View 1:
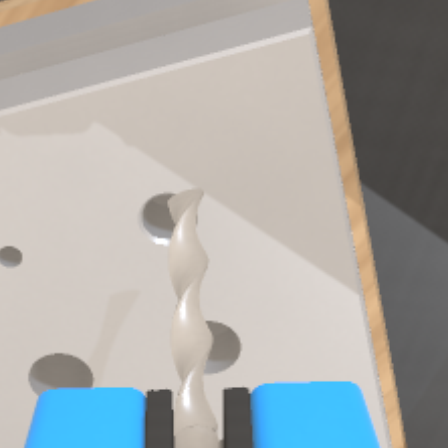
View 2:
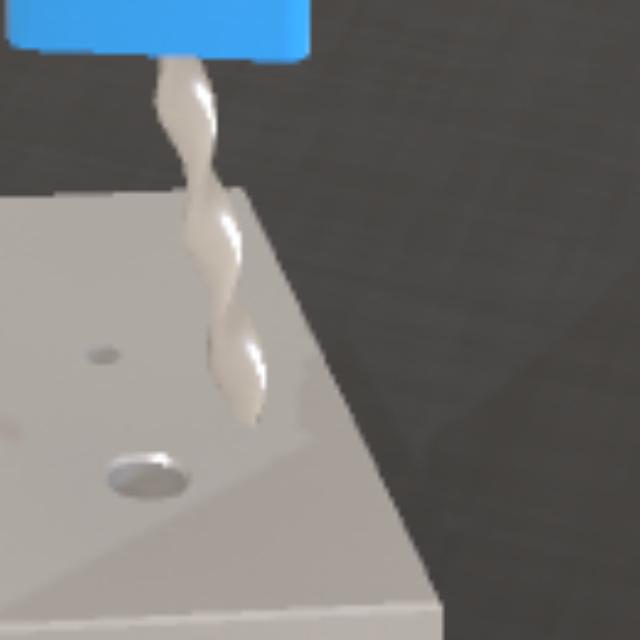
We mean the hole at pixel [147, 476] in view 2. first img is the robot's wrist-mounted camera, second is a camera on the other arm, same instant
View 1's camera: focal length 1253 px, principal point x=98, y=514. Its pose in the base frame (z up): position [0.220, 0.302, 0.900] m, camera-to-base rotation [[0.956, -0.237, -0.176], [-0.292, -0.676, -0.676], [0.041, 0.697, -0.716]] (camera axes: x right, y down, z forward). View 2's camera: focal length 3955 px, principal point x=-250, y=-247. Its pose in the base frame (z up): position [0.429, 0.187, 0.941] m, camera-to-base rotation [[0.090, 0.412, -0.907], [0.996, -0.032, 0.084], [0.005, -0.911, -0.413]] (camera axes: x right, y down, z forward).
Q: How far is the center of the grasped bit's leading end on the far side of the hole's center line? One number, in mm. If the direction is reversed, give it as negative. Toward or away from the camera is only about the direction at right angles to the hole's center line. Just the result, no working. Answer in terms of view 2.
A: -2.0

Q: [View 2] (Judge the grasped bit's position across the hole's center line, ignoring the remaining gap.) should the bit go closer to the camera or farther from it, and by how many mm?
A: farther from the camera, 2.0 mm

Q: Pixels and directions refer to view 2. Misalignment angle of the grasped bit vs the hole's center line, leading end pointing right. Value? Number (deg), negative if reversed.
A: 12

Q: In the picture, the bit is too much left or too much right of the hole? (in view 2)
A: Too much right

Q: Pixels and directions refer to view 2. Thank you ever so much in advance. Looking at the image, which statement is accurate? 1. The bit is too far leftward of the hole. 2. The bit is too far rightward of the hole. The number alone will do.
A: 2
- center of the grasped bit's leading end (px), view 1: x=185, y=197
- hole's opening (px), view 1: x=167, y=219
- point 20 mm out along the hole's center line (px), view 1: x=166, y=340
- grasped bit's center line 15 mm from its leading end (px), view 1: x=190, y=317
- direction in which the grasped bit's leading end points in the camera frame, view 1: [0.01, -0.84, 0.54]
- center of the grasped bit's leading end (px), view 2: x=245, y=412
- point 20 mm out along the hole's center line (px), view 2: x=156, y=205
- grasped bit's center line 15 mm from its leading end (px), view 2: x=205, y=209
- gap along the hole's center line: 6.3 mm
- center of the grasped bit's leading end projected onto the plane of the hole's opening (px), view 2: x=241, y=497
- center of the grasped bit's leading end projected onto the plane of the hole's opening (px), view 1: x=185, y=162

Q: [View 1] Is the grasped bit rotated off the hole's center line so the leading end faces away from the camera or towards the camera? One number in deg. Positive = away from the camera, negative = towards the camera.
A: -12

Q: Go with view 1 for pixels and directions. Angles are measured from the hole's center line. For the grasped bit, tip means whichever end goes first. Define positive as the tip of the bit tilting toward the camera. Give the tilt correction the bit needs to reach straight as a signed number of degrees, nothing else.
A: -12

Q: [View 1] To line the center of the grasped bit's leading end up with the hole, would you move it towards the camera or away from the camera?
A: away

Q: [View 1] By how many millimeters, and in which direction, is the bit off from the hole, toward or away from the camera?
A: 6.4 mm toward the camera
